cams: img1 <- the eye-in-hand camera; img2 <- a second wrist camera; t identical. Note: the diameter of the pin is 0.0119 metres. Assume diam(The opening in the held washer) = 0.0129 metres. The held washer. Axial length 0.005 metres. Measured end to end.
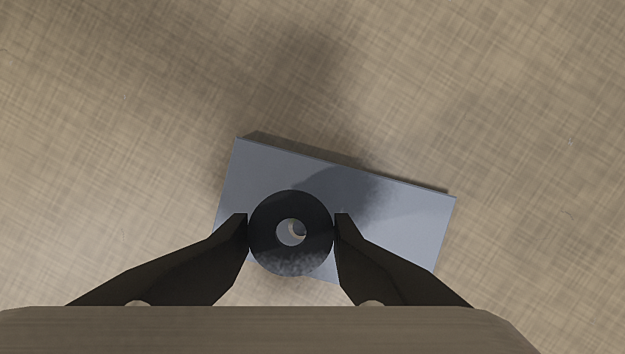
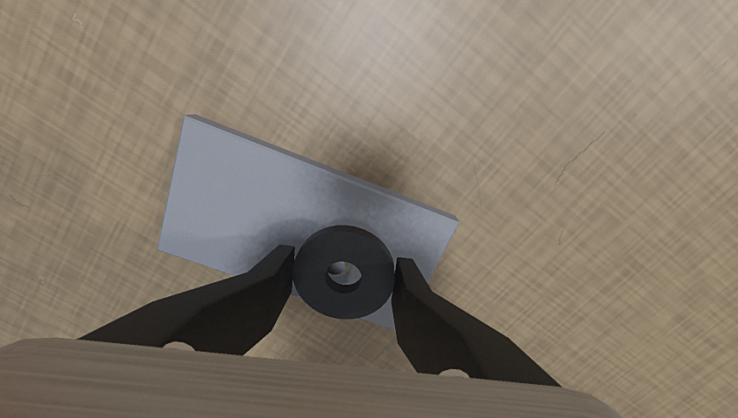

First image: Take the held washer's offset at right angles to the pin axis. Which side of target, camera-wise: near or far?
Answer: Far.
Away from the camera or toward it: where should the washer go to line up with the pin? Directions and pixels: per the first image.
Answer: Toward it
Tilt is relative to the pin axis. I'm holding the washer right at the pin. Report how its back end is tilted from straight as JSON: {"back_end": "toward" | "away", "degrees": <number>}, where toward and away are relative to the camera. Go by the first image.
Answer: {"back_end": "toward", "degrees": 3}
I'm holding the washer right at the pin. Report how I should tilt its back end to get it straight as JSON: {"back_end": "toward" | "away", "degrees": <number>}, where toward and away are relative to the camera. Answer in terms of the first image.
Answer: {"back_end": "away", "degrees": 3}
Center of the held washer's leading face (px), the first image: (291, 231)
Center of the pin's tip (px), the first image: (301, 227)
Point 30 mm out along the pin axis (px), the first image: (298, 250)
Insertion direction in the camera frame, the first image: [0.00, -0.07, 1.00]
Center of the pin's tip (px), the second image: (334, 265)
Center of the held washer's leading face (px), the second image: (344, 269)
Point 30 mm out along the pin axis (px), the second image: (323, 316)
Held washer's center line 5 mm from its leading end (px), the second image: (343, 277)
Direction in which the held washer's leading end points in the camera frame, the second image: [0.05, -0.36, 0.93]
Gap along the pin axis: 3.5 mm
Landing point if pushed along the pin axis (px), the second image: (345, 265)
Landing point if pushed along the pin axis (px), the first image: (292, 228)
